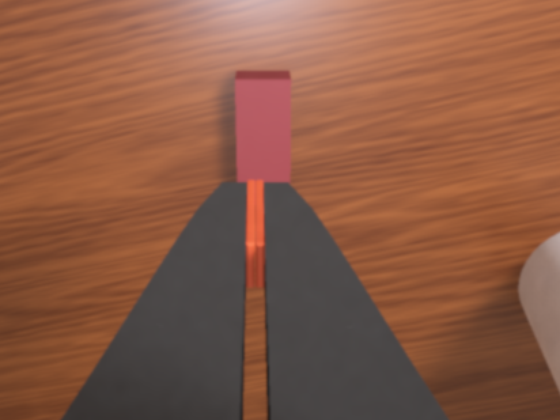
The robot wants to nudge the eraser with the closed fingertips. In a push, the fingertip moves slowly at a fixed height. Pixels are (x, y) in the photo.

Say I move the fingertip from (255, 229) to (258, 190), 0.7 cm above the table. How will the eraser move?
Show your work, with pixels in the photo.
In the photo, it goes mostly up.
The center of mass is at (263, 138).
The push's line passes through the center of mass.
Pushing up, through the center of mass, slides it with almost no turn.
Answer: It slides along with almost no turn.
